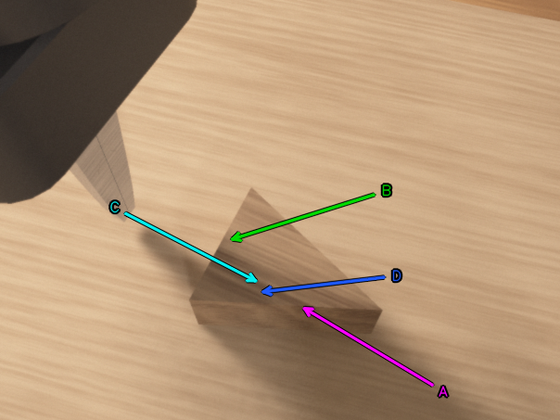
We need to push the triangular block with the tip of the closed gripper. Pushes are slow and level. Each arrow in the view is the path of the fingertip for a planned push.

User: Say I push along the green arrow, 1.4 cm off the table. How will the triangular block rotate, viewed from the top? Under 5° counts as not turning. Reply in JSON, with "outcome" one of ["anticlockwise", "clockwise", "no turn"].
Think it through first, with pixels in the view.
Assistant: The push goes from [373, 194] to [232, 239].
In the view, it goes mostly left.
The center of mass is at [273, 278].
The push's line passes above the center of mass.
Pushing left, above the center of mass, turns it counterclockwise.
Answer: {"outcome": "anticlockwise"}
